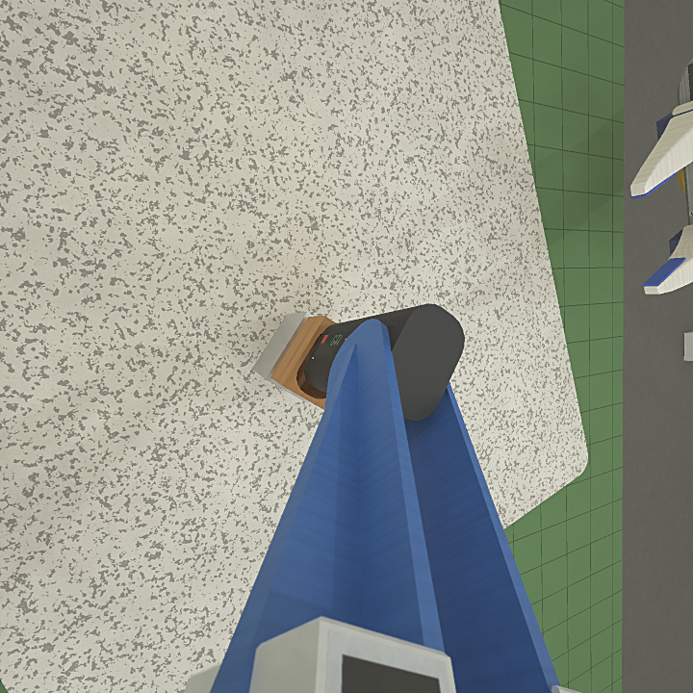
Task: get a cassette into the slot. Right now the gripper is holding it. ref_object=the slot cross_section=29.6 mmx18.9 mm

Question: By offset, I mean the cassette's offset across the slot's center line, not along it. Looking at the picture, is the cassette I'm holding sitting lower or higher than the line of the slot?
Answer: higher
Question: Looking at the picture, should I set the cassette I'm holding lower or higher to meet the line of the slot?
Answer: lower
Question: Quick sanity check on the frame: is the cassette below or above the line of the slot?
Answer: Above
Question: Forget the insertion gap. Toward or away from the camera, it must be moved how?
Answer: Toward the camera
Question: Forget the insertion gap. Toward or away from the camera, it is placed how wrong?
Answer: Too far away from the camera
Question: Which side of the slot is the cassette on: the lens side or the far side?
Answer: the far side
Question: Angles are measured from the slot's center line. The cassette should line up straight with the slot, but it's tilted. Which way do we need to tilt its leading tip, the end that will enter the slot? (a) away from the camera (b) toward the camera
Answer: b
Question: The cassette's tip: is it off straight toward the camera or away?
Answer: Away, by 2°.
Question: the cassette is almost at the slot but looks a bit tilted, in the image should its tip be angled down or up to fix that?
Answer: its tip should be angled up.
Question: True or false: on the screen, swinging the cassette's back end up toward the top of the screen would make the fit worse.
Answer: True
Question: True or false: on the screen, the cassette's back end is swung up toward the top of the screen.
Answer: True
